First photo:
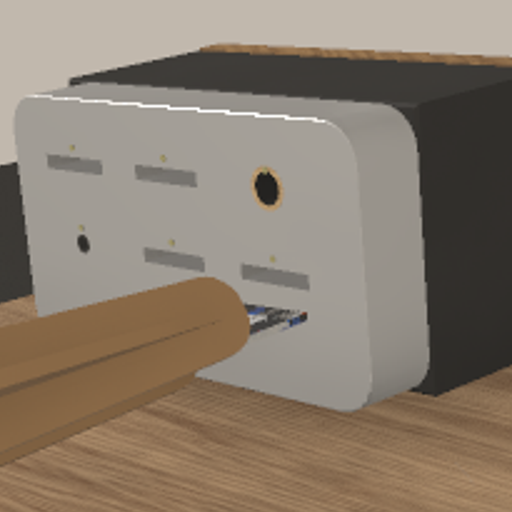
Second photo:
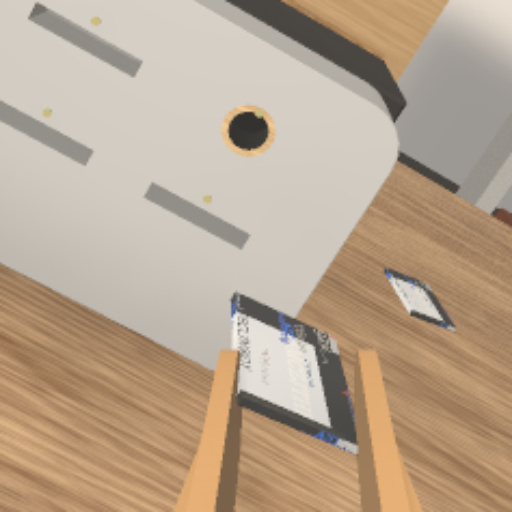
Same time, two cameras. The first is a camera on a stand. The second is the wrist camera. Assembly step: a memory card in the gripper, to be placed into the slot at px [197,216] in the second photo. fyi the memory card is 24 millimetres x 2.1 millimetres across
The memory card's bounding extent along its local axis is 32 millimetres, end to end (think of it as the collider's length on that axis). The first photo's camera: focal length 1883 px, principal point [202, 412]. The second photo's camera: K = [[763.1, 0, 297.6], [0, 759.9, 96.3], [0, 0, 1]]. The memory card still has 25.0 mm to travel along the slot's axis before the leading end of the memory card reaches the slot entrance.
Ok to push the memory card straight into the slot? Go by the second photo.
Not yet. Tilt the memory card's rear end 6.6° left, pivoting on its leading end. Shift the memory card 22.4 mm left and 8.4 mm towards the camera. Then push it straight in.
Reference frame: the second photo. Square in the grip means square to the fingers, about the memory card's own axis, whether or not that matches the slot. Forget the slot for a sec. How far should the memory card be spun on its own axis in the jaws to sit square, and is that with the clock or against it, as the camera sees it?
31.1 degrees against the clock
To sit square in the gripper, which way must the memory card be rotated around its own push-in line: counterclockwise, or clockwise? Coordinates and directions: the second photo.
It must be rotated counterclockwise, by 31.1 degrees.
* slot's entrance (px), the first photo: [274, 276]
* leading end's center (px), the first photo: [270, 310]
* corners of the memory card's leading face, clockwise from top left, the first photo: [233, 301], [307, 312], [307, 320], [234, 309]
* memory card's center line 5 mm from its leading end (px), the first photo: [257, 315]
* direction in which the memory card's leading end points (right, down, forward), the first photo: [0.65, -0.29, 0.70]
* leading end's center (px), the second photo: [283, 317]
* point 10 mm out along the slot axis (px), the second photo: [191, 233]
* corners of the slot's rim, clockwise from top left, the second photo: [152, 181], [250, 234], [241, 249], [143, 197]
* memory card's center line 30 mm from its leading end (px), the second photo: [299, 418]
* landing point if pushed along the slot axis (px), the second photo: [285, 263]
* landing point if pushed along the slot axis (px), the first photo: [338, 287]
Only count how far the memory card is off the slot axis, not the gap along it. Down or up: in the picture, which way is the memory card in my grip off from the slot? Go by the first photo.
down
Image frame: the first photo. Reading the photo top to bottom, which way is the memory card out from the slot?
Toward the bottom
